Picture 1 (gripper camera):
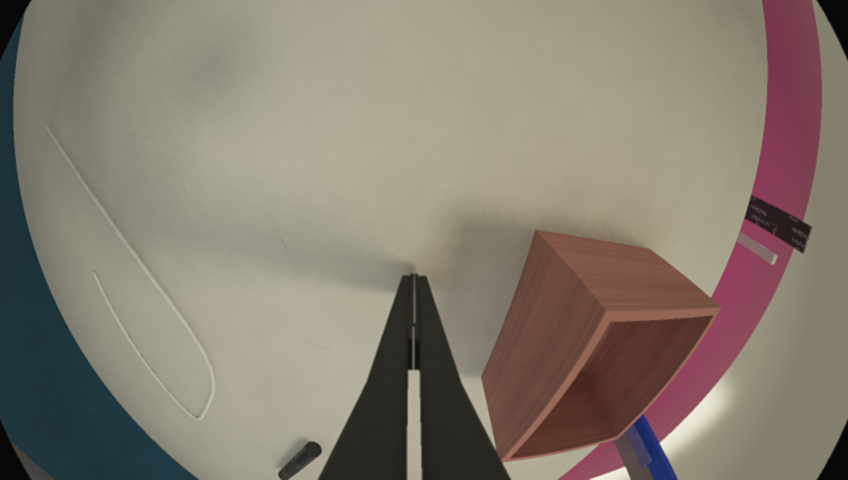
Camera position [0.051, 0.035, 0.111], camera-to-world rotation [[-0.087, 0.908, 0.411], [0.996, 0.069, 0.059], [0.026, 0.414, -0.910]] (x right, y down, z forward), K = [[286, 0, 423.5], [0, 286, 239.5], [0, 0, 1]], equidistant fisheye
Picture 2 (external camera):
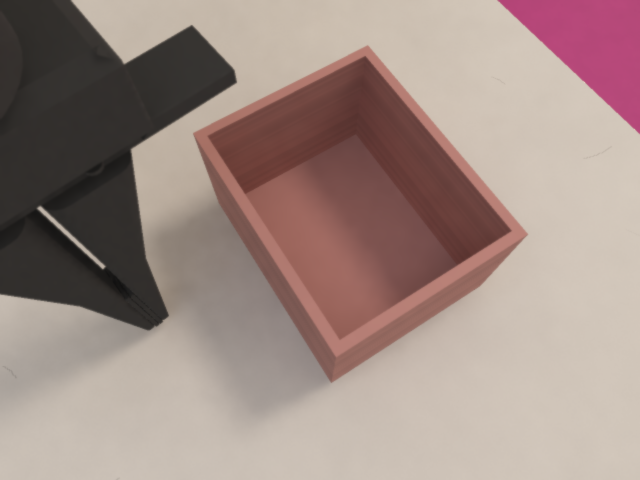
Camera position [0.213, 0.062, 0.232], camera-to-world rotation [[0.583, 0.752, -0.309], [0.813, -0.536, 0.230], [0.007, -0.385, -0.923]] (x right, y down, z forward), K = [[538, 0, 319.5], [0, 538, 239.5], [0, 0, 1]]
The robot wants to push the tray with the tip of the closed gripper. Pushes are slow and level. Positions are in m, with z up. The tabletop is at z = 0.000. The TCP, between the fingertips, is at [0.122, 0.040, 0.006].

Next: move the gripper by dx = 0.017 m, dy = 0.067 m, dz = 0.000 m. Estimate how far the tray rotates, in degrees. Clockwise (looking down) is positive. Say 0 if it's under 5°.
0

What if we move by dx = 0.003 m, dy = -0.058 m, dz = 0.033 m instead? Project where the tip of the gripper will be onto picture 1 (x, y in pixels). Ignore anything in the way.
[262, 329]

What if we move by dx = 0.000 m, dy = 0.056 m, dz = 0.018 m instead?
[546, 316]
